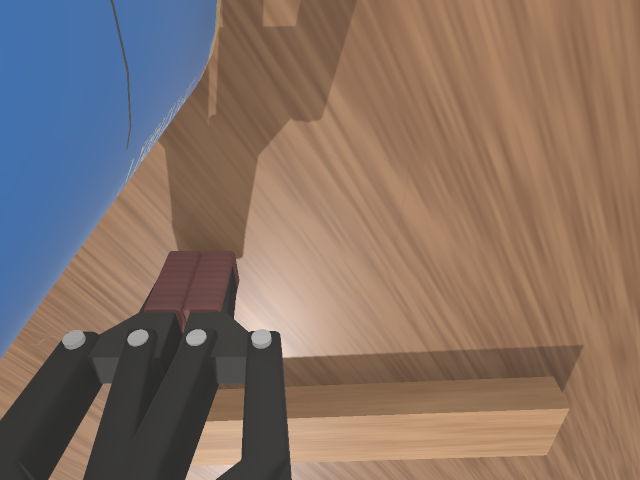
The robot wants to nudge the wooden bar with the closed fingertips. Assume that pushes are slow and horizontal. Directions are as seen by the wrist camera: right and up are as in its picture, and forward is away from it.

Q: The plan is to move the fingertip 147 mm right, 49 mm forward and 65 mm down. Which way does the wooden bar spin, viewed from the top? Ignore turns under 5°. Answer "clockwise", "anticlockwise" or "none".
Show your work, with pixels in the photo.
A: The push goes from (205, 266) to (587, 414).
In the photo, it goes mostly right.
The center of mass is at (363, 423). Projected to the push's height, it's at (362, 417).
The push's line passes above the center of mass.
Pushing right, above the center of mass, turns it clockwise.
Answer: clockwise
